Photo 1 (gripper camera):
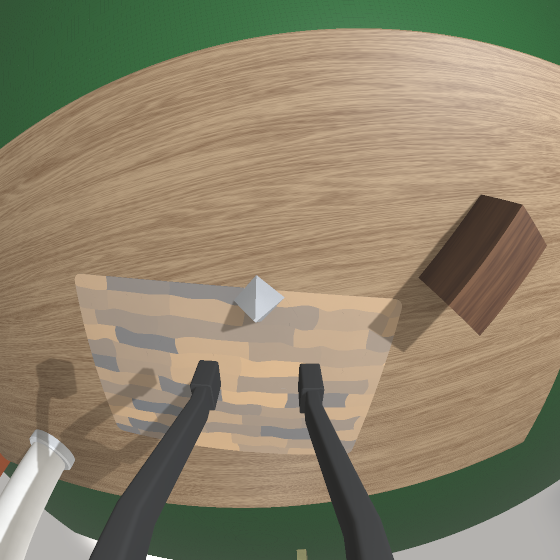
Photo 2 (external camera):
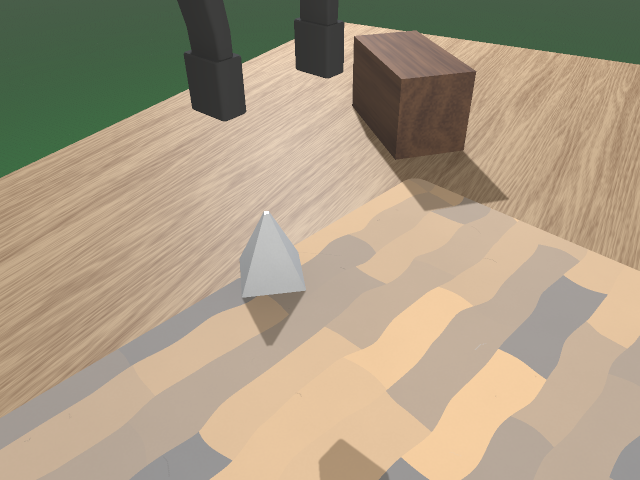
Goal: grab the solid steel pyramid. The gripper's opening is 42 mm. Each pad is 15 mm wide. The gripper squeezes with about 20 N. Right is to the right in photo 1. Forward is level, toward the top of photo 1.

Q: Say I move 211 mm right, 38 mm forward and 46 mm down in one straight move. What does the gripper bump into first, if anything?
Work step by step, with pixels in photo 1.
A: Path of the gripper's tip: (258, 375) to (526, 278)
Height above the table: 88 mm to 42 mm
After 171 mm, a finger hits the wooden block at (515, 283).
Answer: The wooden block
